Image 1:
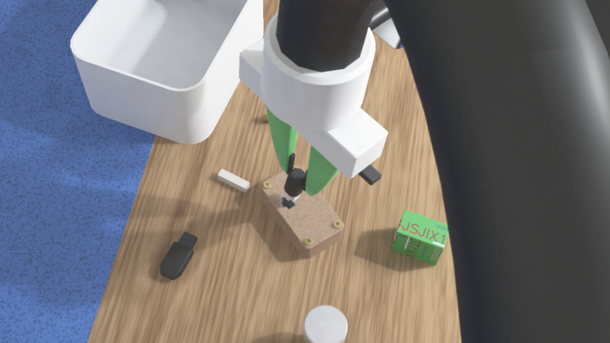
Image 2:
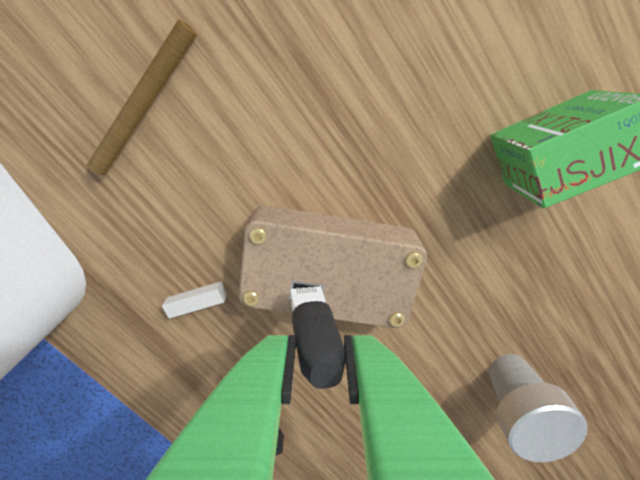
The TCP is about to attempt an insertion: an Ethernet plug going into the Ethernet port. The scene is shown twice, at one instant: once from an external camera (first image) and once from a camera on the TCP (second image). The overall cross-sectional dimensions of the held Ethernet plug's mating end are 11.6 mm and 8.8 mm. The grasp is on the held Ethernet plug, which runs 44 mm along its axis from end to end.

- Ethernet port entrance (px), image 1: (287, 201)
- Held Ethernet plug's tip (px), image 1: (291, 194)
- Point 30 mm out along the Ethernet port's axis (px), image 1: (288, 183)
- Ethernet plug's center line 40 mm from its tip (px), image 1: (297, 176)
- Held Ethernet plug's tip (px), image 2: (305, 294)
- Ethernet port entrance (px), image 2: (306, 292)
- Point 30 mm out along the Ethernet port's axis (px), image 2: (303, 336)
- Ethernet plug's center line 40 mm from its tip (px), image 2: (324, 365)
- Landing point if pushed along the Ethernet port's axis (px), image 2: (306, 285)
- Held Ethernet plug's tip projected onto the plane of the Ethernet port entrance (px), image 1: (290, 199)

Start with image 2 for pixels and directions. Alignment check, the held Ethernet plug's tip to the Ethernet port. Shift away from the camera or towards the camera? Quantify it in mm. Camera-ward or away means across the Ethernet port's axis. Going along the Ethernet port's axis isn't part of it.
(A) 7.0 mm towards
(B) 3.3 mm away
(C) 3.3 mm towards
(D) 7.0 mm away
B

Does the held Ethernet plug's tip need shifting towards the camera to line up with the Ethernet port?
No

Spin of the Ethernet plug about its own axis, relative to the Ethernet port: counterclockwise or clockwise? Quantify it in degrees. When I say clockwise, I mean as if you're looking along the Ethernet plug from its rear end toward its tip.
Counterclockwise, 9.3°

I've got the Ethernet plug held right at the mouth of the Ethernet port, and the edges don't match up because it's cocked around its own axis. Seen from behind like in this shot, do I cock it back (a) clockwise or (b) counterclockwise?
a

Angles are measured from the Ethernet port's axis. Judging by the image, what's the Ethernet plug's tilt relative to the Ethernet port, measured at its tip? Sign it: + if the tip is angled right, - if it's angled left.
-10.3°

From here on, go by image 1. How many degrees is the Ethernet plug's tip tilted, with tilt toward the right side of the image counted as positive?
-6.2°

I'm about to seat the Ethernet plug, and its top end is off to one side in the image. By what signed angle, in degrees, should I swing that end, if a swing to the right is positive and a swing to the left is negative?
-6.2°
